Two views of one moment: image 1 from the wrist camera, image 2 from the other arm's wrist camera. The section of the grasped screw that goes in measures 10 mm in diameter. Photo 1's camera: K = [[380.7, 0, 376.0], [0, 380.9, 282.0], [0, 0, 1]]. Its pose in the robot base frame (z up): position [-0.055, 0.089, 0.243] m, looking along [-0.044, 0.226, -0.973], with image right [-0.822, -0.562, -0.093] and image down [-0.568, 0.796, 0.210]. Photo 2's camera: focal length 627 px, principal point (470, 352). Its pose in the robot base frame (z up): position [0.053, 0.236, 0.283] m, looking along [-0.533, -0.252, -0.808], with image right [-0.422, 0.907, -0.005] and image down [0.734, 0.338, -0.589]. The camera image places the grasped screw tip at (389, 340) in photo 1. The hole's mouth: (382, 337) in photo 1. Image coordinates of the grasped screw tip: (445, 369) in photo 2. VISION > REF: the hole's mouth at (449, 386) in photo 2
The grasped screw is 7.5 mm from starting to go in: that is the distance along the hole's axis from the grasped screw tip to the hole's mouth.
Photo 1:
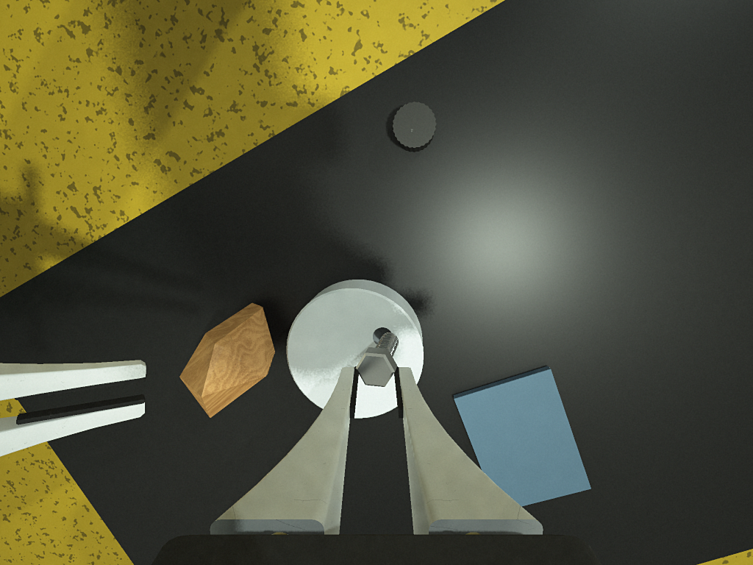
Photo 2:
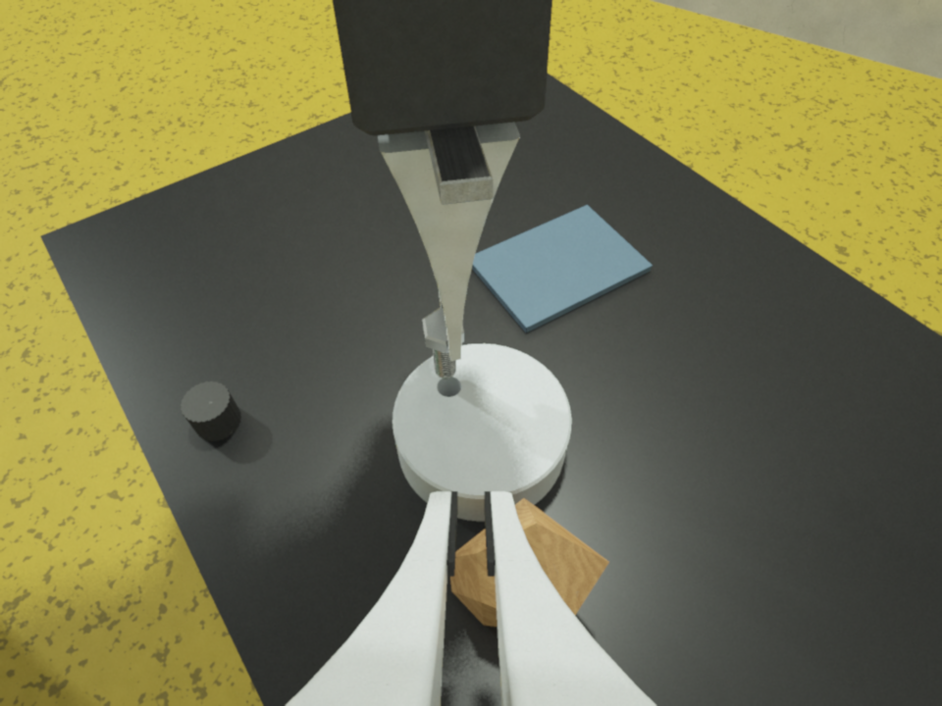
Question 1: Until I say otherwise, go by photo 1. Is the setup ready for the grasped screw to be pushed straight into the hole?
No. Tilt the grasped screw's rear end 7° right, pivoting on its tip. Move the grasped screw 4 mm left and 2 mm to the far side. Then push it straight in.
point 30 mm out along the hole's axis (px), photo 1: (377, 358)
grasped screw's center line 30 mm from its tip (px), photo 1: (378, 363)
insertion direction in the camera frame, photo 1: [0.09, -0.21, 0.97]
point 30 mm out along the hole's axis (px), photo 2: (446, 347)
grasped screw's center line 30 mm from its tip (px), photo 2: (443, 335)
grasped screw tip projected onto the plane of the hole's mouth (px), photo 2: (446, 378)
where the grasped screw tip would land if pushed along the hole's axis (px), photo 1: (390, 335)
